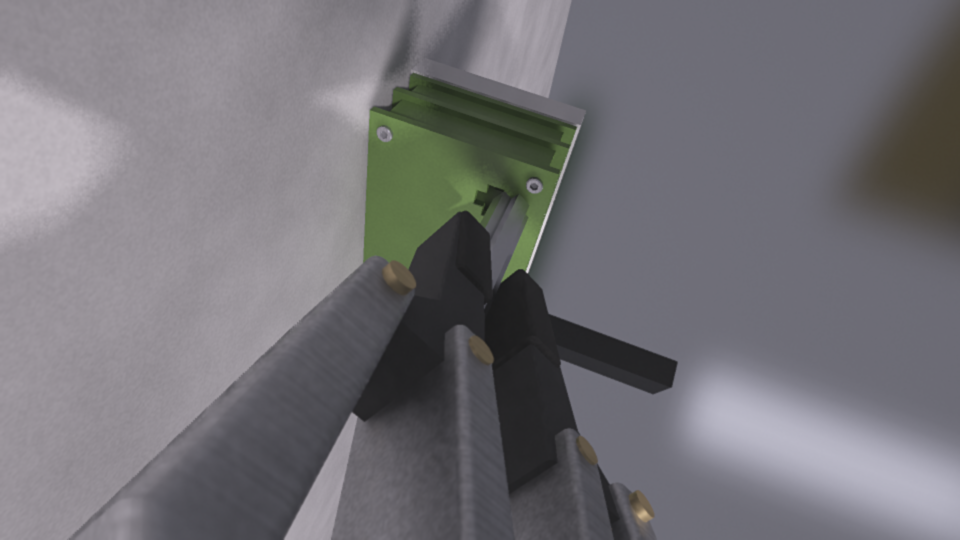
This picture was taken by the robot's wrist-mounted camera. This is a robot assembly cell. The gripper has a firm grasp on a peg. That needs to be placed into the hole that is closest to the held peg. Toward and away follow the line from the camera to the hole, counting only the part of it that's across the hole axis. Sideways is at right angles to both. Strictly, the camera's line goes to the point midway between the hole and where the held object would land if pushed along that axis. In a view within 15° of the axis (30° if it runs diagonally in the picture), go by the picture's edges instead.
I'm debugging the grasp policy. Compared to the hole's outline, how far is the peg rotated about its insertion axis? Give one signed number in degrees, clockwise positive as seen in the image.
34°

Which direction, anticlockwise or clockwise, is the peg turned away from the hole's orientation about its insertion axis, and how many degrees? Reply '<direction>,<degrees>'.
clockwise,34

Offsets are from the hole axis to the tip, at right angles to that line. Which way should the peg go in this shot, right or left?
It should go left.
